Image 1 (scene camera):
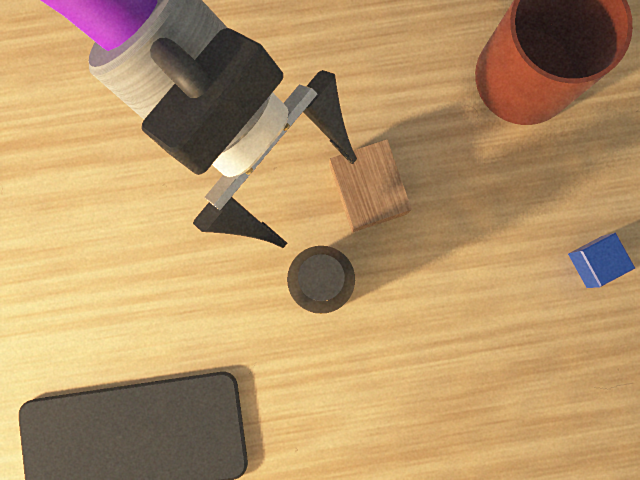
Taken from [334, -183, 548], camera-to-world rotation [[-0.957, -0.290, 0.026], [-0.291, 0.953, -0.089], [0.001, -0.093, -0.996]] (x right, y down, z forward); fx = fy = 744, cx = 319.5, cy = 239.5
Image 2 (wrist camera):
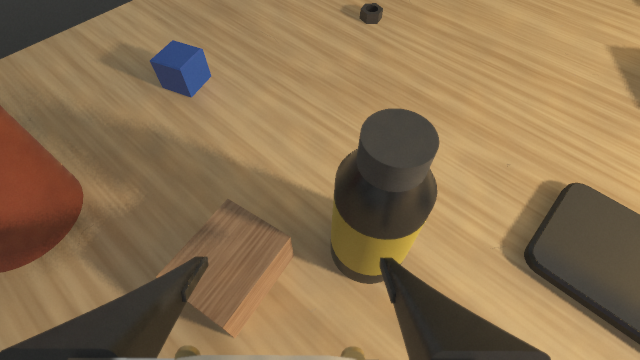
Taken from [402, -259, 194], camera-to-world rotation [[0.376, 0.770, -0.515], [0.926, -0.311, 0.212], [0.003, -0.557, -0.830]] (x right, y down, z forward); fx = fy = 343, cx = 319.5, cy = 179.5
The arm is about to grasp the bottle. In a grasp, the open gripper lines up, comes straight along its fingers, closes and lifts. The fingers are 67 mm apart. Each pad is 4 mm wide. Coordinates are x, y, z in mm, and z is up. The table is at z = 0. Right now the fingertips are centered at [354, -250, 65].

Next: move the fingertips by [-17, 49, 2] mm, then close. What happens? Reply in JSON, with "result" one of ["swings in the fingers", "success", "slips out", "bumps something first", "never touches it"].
{"result": "success"}
